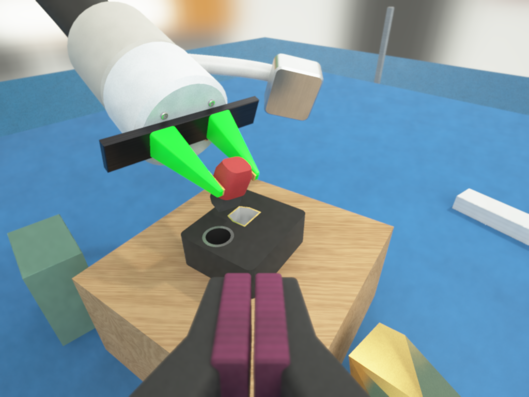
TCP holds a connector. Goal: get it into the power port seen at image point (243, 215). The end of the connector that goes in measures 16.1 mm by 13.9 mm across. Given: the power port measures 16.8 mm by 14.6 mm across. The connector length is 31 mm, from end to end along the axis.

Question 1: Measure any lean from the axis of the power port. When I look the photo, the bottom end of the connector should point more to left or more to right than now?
right

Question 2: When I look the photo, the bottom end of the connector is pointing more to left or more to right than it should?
left

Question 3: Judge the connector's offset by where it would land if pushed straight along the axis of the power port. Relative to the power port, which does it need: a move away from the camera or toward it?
away

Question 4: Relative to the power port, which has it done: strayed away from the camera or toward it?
toward

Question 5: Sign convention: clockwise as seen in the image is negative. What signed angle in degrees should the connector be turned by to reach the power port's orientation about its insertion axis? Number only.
14.1

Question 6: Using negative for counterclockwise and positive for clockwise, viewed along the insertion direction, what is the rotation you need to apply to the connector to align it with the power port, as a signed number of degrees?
-14.1°

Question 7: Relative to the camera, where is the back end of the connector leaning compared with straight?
Toward the camera

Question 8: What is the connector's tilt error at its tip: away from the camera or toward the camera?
The tip is off by 8.7° away from the camera.

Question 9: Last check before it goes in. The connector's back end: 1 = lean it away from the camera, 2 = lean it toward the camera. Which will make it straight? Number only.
1

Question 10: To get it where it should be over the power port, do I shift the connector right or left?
right

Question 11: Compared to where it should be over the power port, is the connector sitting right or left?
left

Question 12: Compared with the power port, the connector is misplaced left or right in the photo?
Left
